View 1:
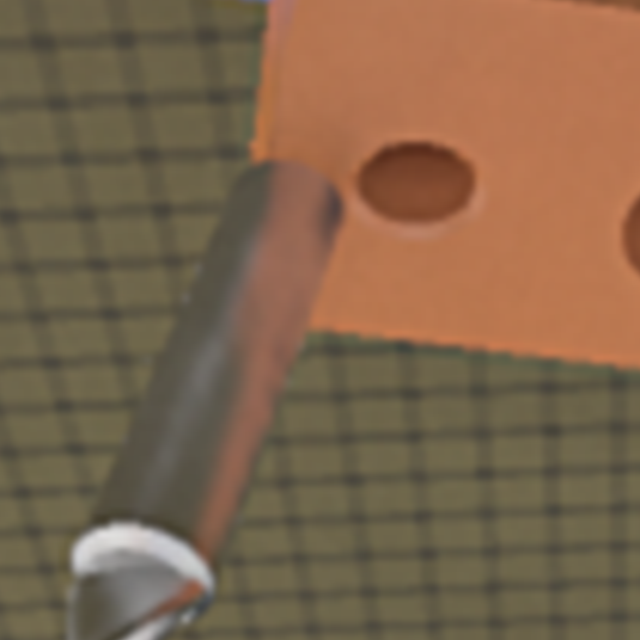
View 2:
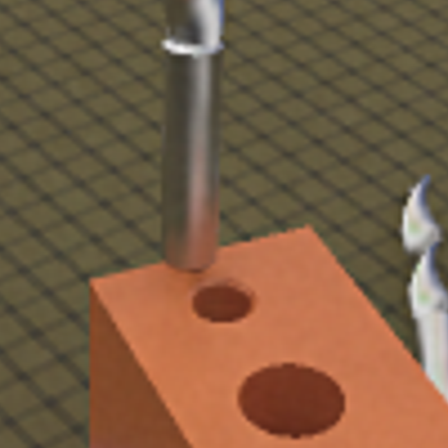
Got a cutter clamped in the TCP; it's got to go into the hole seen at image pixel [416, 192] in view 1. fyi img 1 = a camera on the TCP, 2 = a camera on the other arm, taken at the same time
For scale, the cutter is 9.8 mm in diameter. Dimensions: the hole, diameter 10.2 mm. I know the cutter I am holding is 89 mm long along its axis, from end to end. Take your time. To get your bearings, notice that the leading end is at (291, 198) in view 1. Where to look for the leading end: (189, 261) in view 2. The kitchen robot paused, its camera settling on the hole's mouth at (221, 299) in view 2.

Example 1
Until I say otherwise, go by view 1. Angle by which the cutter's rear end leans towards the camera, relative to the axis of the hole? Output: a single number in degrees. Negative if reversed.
5.9
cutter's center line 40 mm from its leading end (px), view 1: (139, 586)
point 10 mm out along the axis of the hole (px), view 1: (414, 284)
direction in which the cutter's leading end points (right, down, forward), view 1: [0.16, -0.53, 0.83]
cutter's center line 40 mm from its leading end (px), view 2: (193, 40)
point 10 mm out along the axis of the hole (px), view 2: (224, 253)
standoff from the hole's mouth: 1.0 mm
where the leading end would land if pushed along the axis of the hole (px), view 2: (188, 266)
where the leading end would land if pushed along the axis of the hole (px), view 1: (291, 189)
